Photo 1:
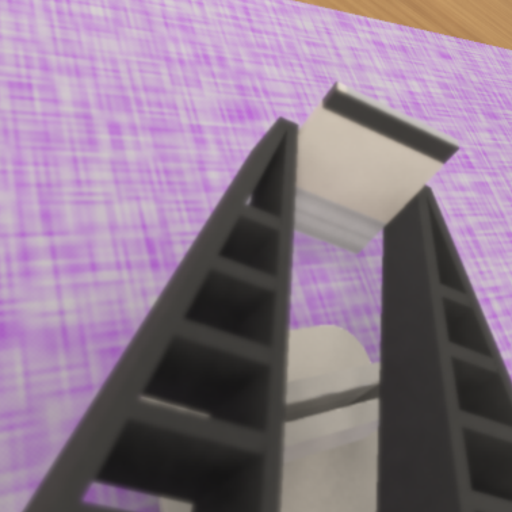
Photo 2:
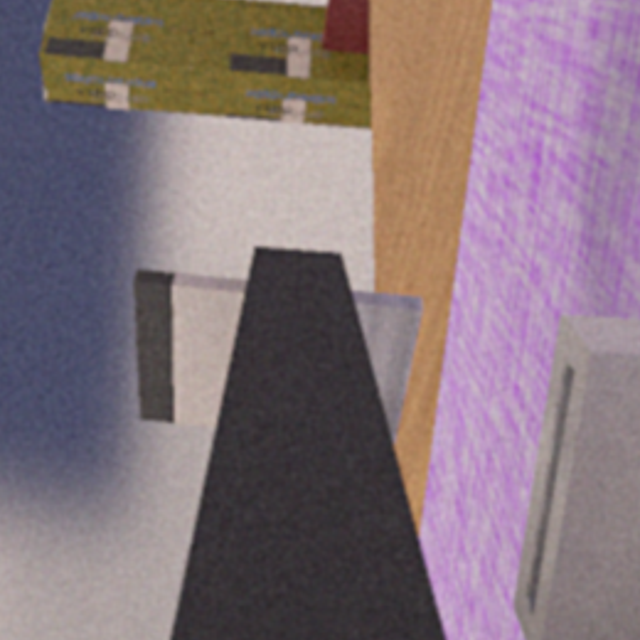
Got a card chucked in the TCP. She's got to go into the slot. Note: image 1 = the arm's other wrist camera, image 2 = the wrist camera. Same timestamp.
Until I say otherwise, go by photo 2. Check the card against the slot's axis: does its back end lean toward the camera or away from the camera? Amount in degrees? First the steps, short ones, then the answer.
If it were straight, the card would be seen about 80° from end-on
It's seen about 84° from end-on
Its back end leans 84 - 80 = 4° away from the camera, so its leading end points toward the camera
=> away, 4°
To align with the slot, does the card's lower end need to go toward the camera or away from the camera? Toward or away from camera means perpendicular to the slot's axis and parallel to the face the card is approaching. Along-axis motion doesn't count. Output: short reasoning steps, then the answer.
Photo 2: leading end at (408, 375), slot at (548, 490)
Photo 1: leading end at (301, 229), slot at (332, 401)
Let g be the gap along the axis, d the offset away from photo 2's camera, and s the offset downward in photo 2
s ≈ -10.7 mm
In photo 2 it looks 16.2 mm out along the axis: 0.96 g + 0.29 d + 0.02 s = 16.2
In photo 1 it looks -27.6 mm across the axis (down is positive): -0.99 d + 0.17 s = -27.6
Solving: g = 9.2 mm, d = 26.0 mm
=> toward
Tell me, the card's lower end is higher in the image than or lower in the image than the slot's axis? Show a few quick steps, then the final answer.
Leading end at (408, 375), slot at (548, 490)
Gap along the axis ≈ 9.2 mm
Pushed straight in, it lands at (484, 380)
Its miss has a component of 103.6 px up in the image
Scale that way ≈ 9.66 px/mm
Offset = 103.6 / 9.66 = 10.7 mm
=> higher
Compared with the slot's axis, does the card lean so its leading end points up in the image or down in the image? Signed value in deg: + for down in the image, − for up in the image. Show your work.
Leading end at (408, 375)
30 mm back along its center line: (154, 350)
If it were straight, that would be at (152, 357)
The difference has a component of 8.4 px up in the image
At about 8.64 px/mm, that's 8.4 / 8.64 = 1.0 mm
Its back end leans asin(1.0 / 30) = 2° that way, so its leading end points down in the image
=> 2
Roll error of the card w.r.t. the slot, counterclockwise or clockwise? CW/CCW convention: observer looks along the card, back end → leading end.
clockwise
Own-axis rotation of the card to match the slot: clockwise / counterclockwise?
counterclockwise
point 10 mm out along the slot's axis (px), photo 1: (365, 378)
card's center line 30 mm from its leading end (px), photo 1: (393, 123)
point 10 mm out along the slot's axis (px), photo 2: (441, 483)
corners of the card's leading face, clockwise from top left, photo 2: (422, 297), (423, 310), (395, 445), (395, 431)
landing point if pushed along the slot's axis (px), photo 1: (276, 254)
